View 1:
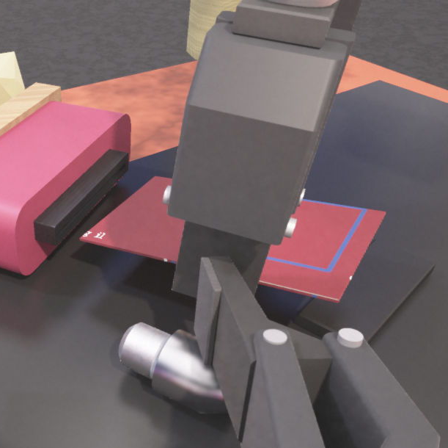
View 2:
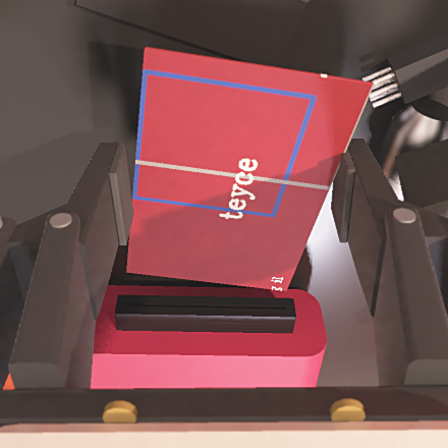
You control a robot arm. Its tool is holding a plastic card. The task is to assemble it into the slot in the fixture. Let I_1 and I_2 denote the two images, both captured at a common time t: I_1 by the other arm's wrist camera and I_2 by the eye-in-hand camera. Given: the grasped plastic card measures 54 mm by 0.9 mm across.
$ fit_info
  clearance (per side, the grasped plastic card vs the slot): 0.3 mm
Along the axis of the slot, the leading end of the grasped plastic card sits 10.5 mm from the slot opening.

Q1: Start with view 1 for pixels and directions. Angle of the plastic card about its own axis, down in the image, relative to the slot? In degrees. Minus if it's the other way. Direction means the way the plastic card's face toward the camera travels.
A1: -2
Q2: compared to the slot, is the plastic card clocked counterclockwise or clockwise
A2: clockwise
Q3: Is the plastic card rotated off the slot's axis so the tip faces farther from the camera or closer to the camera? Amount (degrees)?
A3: Farther, 10°
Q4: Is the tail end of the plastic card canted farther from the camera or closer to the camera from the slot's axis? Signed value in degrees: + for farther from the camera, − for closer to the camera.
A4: -10
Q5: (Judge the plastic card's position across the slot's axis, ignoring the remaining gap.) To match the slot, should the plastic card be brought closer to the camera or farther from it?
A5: Closer
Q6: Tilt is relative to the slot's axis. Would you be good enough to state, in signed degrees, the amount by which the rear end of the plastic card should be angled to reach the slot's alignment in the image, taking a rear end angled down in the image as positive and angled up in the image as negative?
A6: +3°
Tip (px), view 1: x=119, y=205
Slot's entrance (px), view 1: x=95, y=195
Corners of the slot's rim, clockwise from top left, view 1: x=124, y=164, x=124, y=167, x=61, y=232, x=61, y=229
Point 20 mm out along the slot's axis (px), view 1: x=143, y=207
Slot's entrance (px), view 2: x=206, y=305
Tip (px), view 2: x=207, y=281
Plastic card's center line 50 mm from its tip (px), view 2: x=234, y=175
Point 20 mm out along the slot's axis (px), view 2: x=208, y=264
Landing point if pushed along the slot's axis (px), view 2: x=206, y=301
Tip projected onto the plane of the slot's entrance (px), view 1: x=95, y=199
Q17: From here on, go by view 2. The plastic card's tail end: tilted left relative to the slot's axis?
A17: No
